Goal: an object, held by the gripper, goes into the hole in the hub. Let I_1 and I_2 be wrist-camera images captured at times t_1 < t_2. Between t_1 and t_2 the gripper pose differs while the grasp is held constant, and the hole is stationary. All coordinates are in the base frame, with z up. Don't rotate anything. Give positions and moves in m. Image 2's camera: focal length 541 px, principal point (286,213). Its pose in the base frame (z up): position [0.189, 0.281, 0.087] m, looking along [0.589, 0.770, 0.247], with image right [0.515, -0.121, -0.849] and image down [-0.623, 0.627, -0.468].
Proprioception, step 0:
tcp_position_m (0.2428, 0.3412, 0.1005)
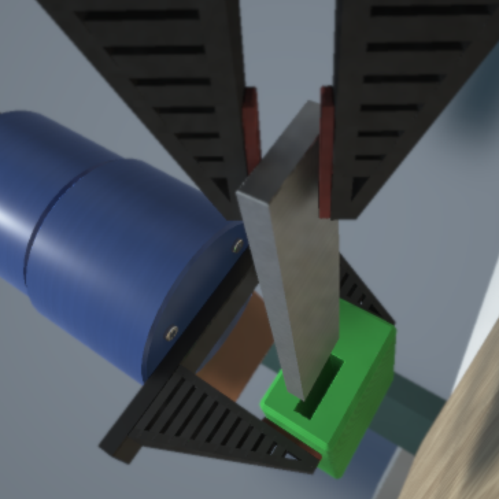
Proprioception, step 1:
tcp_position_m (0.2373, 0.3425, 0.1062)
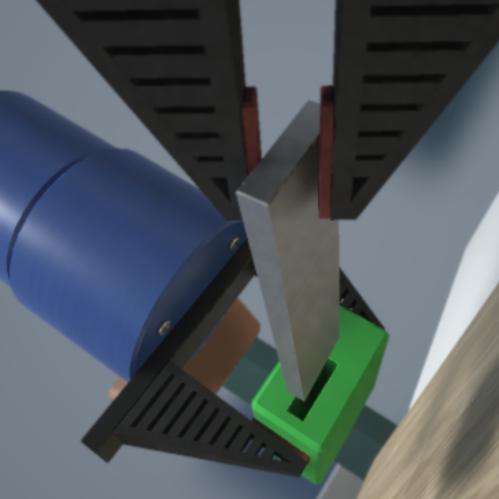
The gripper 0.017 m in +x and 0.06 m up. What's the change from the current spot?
(0.0170, 0.0000, 0.0600)
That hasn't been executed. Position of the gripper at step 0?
(0.2428, 0.3412, 0.1005)
